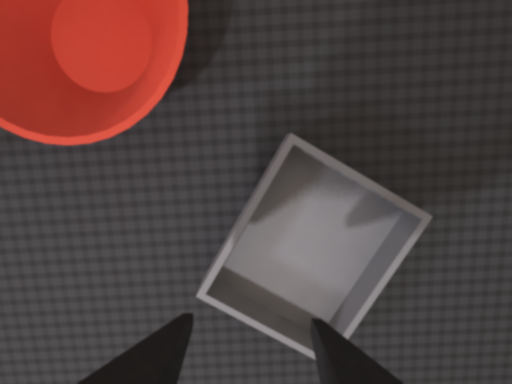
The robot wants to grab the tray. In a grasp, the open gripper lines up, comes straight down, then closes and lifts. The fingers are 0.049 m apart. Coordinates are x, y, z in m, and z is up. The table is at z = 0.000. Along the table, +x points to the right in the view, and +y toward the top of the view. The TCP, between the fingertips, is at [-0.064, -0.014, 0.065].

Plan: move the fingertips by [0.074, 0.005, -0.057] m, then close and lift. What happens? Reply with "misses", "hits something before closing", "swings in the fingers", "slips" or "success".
success

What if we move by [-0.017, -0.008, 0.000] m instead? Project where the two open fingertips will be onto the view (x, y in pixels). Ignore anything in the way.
[153, 336] and [269, 341]

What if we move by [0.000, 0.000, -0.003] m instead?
[194, 315] and [309, 320]

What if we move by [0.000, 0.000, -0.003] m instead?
[194, 315] and [309, 319]

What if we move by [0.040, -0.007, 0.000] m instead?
[289, 335] and [405, 340]

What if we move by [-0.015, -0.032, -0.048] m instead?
[187, 321] and [269, 324]

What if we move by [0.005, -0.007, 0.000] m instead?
[205, 335] and [321, 339]
